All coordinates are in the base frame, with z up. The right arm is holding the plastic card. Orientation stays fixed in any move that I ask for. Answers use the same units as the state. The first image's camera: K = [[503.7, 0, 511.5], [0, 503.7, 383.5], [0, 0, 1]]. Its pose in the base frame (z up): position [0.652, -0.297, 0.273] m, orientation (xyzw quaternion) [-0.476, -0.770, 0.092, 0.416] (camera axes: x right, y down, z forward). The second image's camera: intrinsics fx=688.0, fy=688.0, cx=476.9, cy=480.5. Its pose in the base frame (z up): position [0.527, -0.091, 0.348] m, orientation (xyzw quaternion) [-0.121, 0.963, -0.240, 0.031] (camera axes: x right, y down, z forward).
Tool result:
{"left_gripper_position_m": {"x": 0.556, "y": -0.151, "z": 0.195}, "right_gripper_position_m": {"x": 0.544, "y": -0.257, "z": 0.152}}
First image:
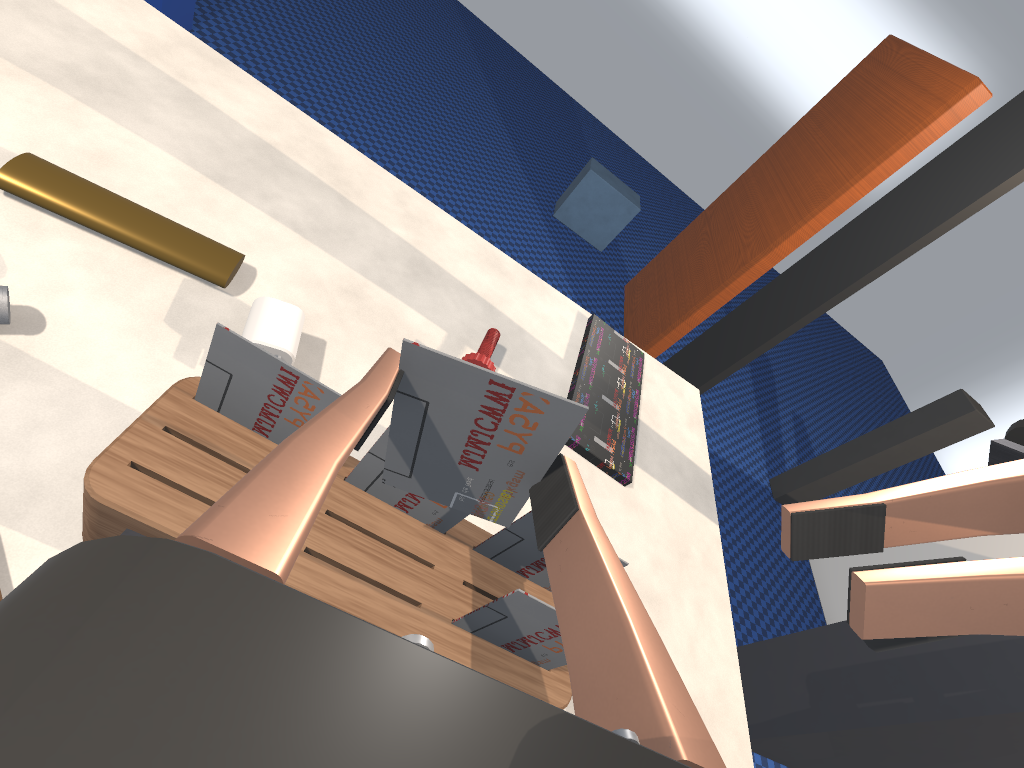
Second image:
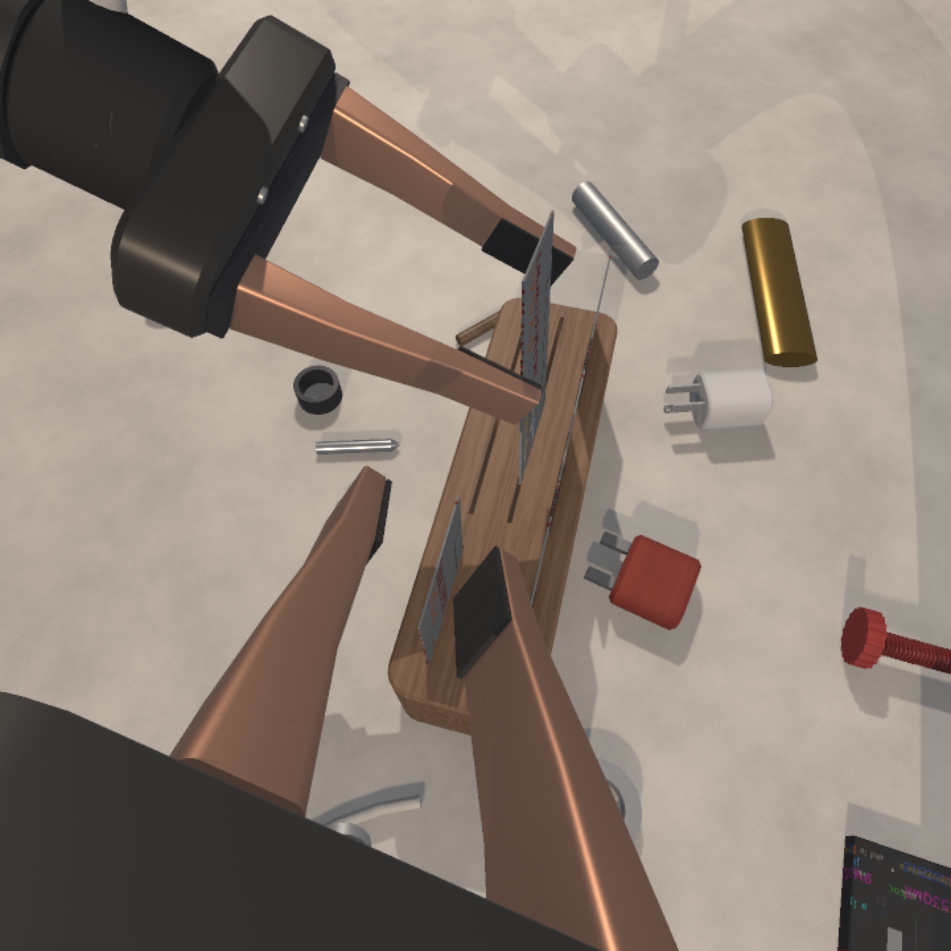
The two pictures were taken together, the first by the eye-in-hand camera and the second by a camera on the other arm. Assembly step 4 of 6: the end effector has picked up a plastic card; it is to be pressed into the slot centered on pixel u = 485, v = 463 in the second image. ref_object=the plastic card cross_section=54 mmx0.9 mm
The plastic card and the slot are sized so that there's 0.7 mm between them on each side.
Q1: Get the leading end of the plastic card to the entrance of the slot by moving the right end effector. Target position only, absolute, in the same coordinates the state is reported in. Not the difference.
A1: {"x": 0.566, "y": -0.266, "z": 0.109}

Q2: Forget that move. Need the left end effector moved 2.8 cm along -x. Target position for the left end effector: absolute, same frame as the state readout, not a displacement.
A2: {"x": 0.528, "y": -0.151, "z": 0.195}
